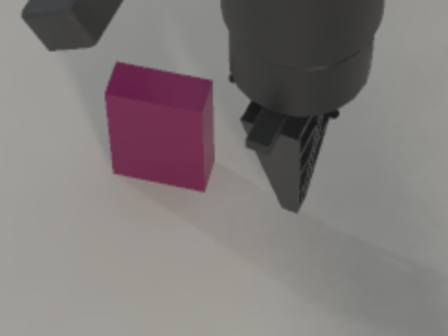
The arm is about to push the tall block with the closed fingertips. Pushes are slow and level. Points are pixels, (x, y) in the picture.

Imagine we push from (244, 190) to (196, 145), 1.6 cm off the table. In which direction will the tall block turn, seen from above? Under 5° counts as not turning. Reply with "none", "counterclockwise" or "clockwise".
counterclockwise
